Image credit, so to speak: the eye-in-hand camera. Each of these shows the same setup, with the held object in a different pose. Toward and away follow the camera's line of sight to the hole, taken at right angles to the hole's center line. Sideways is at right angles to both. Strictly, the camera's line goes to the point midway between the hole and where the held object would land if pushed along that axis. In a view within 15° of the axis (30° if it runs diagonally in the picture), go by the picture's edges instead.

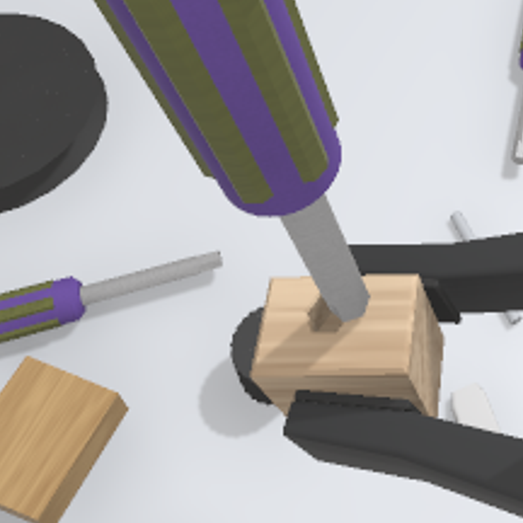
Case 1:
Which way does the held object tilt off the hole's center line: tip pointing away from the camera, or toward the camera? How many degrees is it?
3° away
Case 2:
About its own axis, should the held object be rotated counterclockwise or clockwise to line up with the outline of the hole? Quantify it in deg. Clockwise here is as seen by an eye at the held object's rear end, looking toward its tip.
20° clockwise
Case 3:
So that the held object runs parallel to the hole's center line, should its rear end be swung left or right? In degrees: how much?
1° left
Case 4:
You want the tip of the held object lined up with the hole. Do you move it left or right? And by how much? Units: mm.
4.9 mm left
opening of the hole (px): (327, 312)

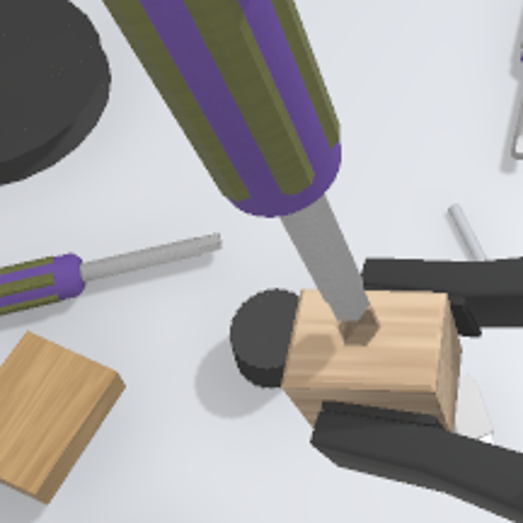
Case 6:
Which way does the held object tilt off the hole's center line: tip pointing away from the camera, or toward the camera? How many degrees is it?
0°
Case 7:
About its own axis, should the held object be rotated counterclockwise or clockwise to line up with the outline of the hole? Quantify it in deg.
2° clockwise
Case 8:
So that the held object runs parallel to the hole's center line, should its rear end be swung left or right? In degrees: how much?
0°
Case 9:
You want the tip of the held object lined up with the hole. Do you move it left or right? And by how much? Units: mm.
0.8 mm left
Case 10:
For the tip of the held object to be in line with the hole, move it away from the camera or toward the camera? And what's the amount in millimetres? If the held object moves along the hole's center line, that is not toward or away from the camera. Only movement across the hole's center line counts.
1.4 mm toward
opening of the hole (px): (357, 326)

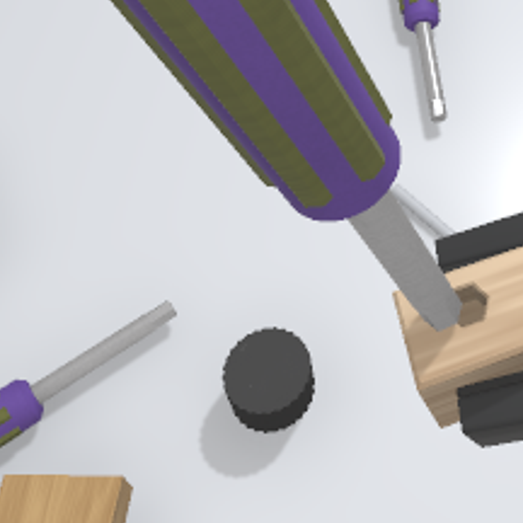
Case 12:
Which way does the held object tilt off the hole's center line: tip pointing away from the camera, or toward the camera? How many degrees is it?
8° toward
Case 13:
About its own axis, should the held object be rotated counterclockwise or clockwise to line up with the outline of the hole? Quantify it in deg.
2° clockwise
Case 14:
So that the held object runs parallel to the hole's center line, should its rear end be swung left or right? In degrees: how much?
6° right
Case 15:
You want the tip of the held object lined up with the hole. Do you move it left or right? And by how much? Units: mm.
5.0 mm right
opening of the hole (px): (466, 305)

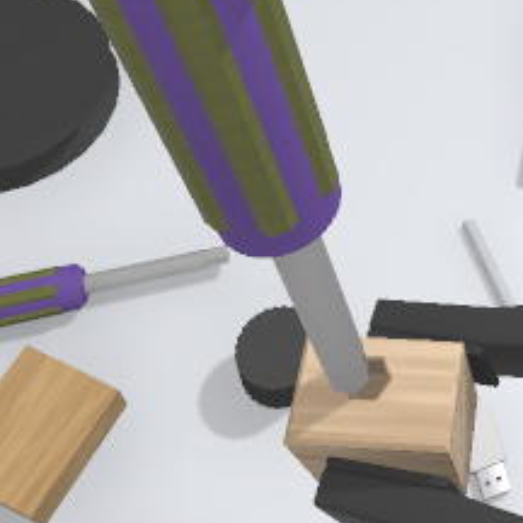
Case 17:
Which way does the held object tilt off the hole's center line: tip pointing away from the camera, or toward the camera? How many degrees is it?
7° toward
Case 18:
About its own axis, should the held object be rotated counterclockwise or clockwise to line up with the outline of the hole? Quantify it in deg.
11° counterclockwise
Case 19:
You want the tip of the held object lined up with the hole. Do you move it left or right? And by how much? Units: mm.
2.5 mm right
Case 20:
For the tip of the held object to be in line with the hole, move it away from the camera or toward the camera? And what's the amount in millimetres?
2.0 mm toward
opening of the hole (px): (366, 378)

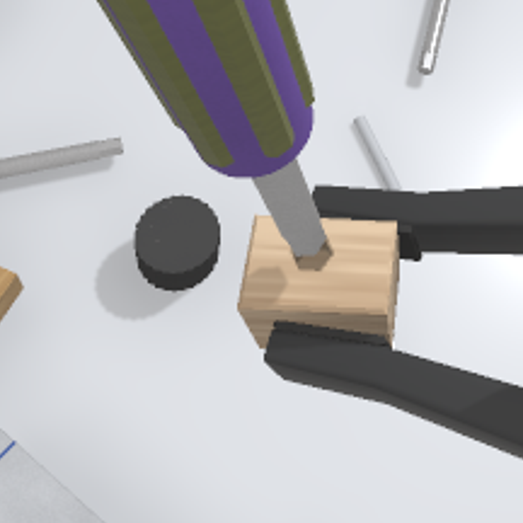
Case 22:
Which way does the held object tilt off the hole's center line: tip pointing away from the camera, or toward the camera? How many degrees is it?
0°
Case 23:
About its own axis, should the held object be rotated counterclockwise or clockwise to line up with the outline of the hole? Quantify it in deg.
7° clockwise
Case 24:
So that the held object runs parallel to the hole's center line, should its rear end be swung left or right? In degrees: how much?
3° right
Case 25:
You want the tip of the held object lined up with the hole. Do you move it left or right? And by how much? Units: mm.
0.1 mm right
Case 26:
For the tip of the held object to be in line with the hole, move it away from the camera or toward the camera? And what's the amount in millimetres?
0.0 mm
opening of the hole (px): (311, 252)

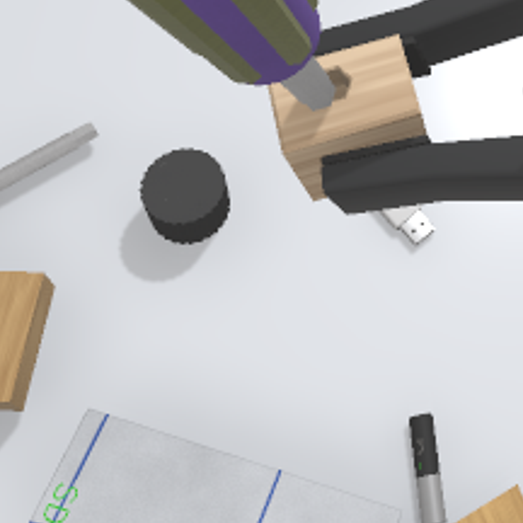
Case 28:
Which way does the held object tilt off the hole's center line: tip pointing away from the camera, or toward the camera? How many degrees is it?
12° away
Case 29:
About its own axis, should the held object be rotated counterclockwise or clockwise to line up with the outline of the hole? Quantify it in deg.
0°
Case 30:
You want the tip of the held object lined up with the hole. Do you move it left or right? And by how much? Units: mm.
3.6 mm right
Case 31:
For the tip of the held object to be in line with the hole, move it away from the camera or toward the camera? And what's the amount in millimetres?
1.2 mm away
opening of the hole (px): (331, 84)

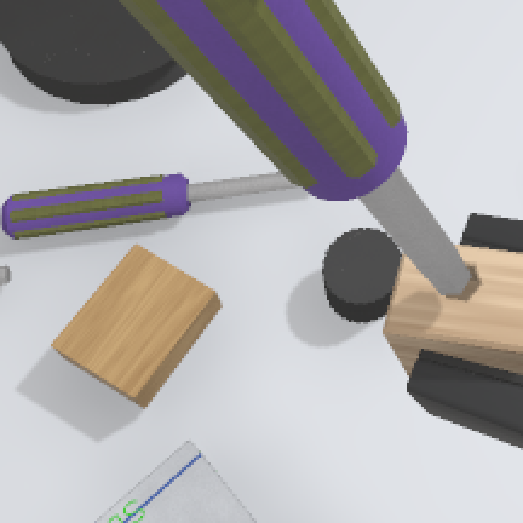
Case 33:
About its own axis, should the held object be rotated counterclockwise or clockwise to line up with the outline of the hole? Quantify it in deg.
9° clockwise
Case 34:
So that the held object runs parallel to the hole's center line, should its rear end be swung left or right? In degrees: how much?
8° right
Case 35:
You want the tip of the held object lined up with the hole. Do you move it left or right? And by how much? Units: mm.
1.2 mm right
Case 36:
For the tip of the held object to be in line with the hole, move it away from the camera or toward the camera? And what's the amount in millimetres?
1.4 mm away
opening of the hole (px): (459, 281)

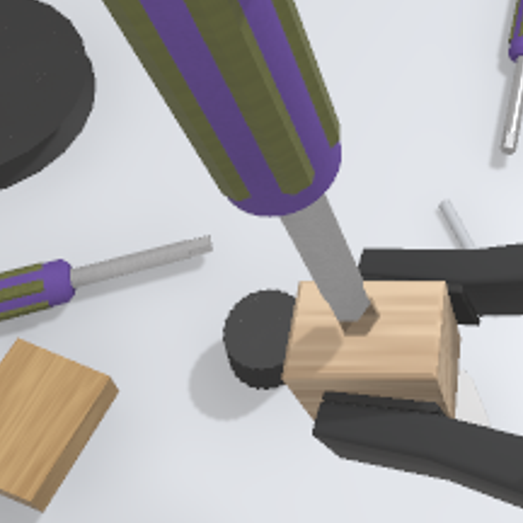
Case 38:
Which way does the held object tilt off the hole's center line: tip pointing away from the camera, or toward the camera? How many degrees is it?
0°
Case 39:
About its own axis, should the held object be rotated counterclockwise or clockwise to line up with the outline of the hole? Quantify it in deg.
0°
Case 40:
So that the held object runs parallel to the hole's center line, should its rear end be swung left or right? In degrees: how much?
0°
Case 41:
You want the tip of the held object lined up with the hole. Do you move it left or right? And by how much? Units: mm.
0.0 mm
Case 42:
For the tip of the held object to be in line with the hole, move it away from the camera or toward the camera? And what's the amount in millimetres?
0.0 mm
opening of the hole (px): (356, 316)
